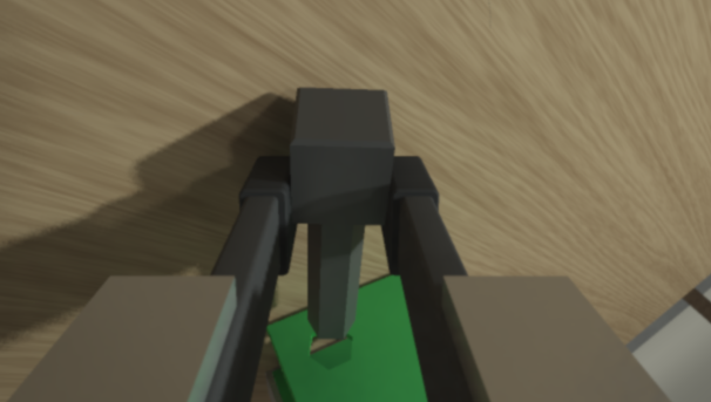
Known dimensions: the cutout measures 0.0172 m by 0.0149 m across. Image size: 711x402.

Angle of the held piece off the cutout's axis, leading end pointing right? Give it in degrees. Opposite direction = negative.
-1

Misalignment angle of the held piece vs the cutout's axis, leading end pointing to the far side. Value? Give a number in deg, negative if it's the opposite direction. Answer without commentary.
-1
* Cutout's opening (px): [330, 346]
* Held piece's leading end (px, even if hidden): [331, 321]
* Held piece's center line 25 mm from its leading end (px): [333, 275]
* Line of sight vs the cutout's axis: 28 deg
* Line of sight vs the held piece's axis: 32 deg
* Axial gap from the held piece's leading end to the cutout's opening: 16.8 mm
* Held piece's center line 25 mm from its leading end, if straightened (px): [331, 276]
